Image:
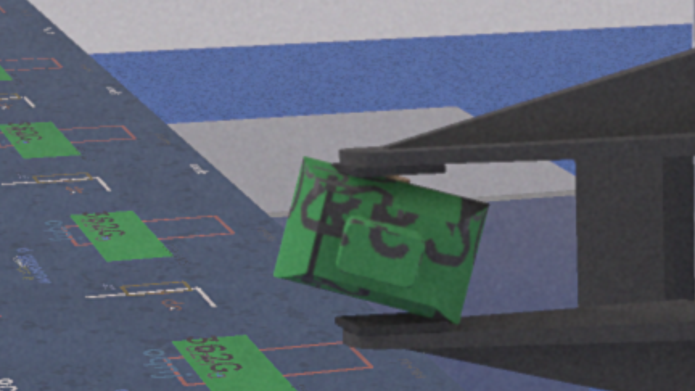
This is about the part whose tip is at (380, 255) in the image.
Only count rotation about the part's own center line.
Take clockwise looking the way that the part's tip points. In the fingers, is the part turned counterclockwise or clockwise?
Counterclockwise

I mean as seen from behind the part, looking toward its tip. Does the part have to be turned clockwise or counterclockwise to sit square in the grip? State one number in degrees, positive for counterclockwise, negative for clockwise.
-15

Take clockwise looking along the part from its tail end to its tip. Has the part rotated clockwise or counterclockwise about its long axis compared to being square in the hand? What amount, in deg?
Counterclockwise, 15 degrees
